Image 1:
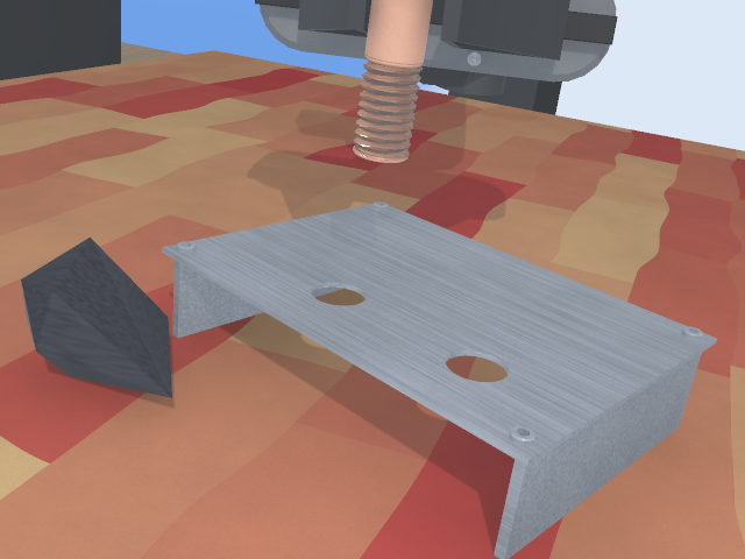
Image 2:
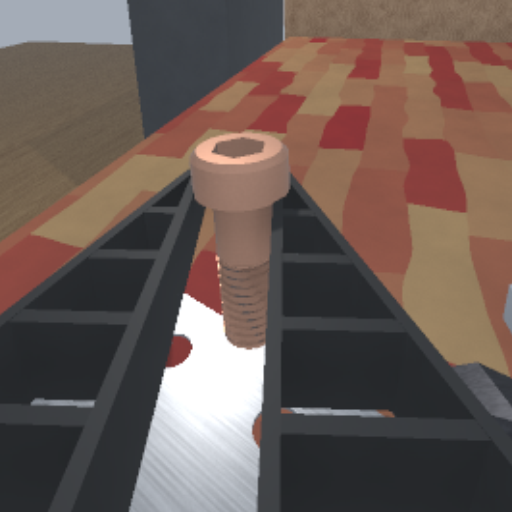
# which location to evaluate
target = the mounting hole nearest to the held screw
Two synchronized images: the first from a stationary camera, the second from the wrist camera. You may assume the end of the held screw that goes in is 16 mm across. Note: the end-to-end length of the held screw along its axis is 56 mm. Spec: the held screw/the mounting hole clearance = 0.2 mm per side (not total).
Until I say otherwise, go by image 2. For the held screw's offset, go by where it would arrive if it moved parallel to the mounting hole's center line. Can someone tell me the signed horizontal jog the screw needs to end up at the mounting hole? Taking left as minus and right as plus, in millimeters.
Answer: +7.1 mm
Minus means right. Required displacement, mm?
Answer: -7.1 mm
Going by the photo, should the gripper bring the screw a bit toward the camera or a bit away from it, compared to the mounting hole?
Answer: A bit away from the camera, 1.4 mm.
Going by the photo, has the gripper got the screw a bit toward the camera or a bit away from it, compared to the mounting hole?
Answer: A bit toward the camera, 1.4 mm.
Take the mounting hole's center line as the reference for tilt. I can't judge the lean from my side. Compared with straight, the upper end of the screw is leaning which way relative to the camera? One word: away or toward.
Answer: away
